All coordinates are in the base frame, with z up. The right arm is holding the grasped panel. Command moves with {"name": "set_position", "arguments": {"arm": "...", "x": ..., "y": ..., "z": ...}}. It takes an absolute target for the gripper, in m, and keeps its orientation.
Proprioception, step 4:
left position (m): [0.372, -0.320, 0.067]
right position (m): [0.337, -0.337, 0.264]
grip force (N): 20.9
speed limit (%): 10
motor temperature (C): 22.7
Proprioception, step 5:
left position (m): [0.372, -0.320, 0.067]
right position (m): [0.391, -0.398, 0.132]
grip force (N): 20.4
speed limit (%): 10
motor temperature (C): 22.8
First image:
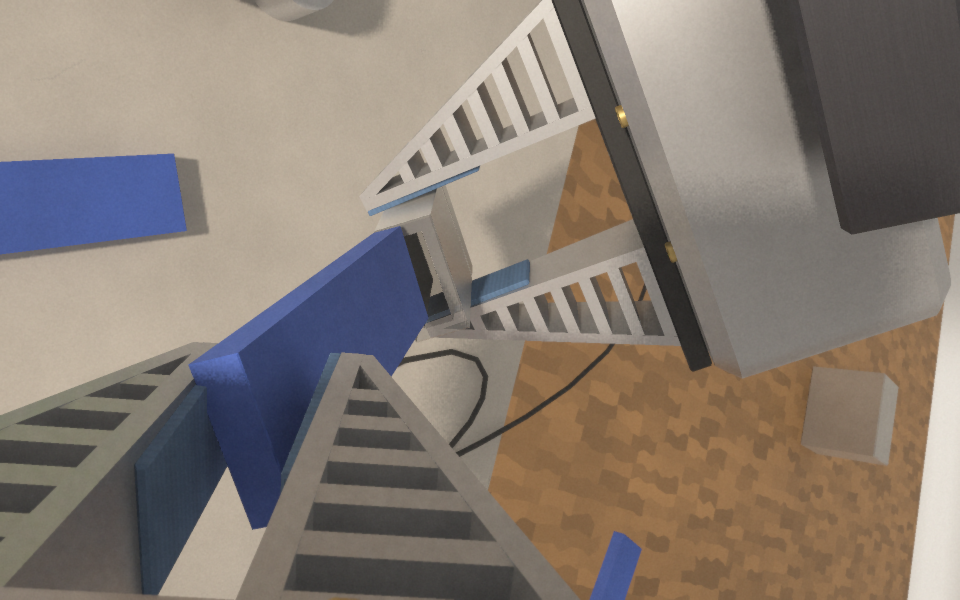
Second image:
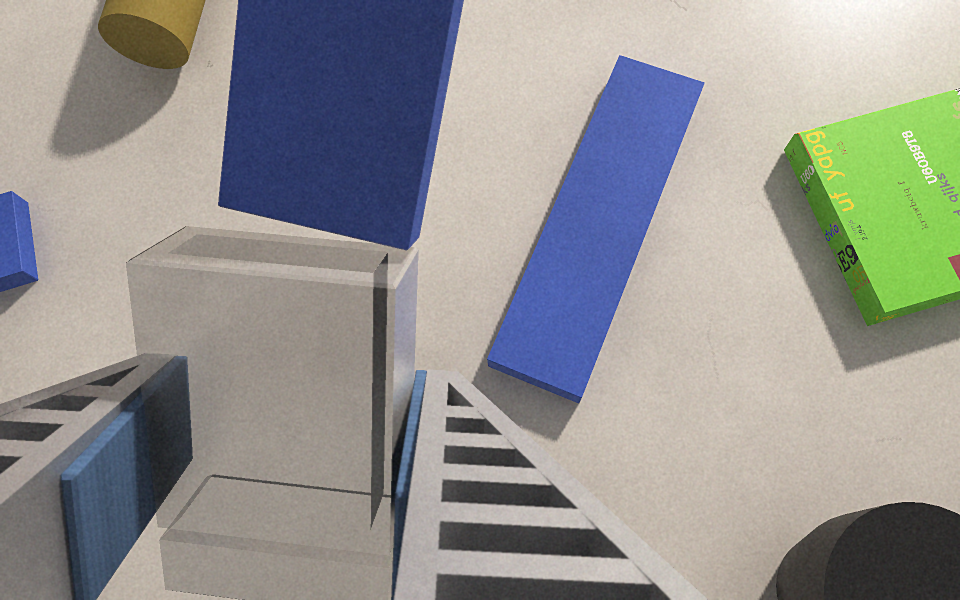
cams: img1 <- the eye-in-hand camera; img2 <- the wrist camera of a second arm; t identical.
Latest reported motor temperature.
22.8 C
